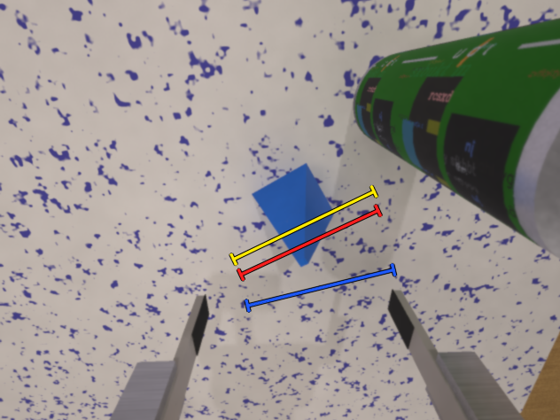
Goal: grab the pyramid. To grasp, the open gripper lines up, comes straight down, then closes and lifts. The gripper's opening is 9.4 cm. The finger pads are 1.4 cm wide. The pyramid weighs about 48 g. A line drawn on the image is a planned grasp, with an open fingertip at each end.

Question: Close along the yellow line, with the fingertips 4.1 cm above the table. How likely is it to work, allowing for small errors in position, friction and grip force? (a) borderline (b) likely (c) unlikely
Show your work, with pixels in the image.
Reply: Open fingertips: (233, 259) and (374, 191)
Way in: clear.
The fingers overlap it by 3.0 cm from their tips.
Width at the pads: 2.1 cm
Once gripped, the pads press on it about 15° from head-on.
Weight: about 48 g
Center of mass: (295, 215), 0.2 cm horizontally from the middle of where it's gripped
The pads can hold that.
Answer: b
